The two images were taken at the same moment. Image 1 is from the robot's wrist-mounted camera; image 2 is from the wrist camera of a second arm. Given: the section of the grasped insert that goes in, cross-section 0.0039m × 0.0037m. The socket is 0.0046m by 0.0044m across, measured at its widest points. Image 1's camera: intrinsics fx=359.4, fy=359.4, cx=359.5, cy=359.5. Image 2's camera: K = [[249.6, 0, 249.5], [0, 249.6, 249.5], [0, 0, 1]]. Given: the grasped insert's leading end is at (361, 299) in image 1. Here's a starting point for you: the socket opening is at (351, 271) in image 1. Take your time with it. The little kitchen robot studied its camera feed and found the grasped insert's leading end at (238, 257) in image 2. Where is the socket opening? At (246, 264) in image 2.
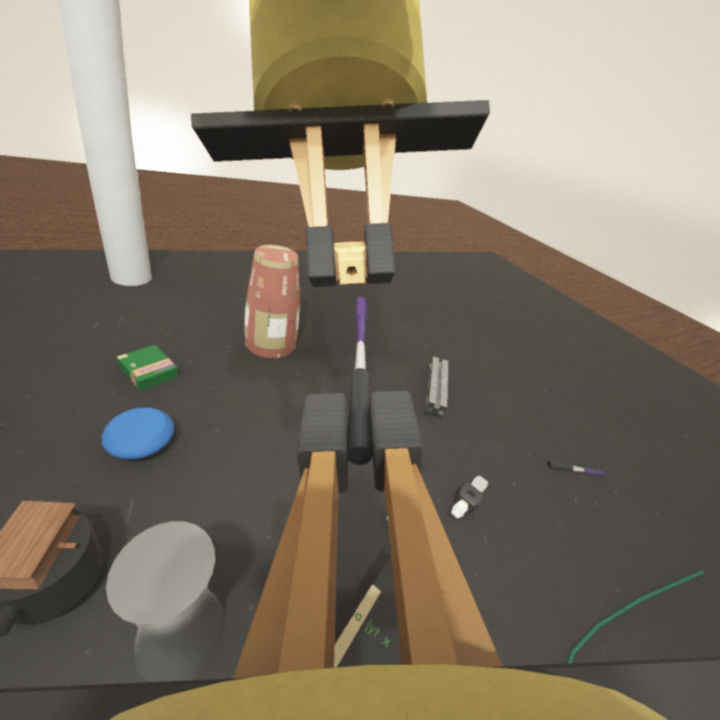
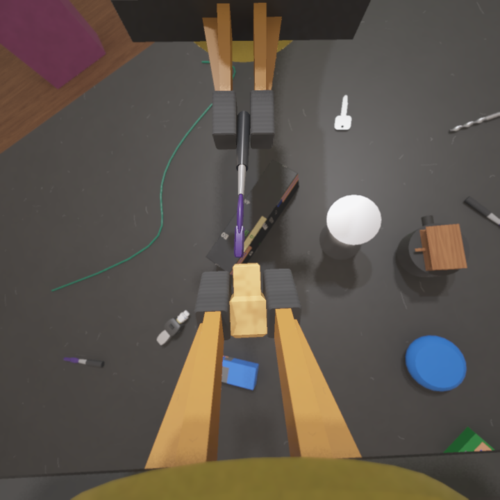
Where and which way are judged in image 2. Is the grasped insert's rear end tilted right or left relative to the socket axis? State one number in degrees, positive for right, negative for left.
4
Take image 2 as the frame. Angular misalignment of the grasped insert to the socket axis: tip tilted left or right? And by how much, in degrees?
left, 4 deg
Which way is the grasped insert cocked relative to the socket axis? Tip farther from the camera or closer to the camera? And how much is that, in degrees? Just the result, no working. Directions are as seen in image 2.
closer, 15 deg
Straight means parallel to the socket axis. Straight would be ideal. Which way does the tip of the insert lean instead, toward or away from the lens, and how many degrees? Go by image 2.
Toward the lens, 15°
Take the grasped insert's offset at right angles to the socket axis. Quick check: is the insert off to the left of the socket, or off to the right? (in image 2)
It's off to the left.
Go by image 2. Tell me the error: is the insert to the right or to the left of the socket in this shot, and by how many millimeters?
To the left, 2.7 millimeters
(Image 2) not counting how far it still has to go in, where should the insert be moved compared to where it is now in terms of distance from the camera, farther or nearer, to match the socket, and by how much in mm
nearer, 9.9 mm
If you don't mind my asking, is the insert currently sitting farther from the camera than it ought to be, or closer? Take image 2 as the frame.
farther
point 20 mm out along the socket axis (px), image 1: (353, 288)
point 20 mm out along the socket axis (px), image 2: (244, 207)
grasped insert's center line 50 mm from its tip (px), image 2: (242, 146)
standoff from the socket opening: 2.4 mm
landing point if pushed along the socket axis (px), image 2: (238, 263)
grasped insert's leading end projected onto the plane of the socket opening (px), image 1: (360, 297)
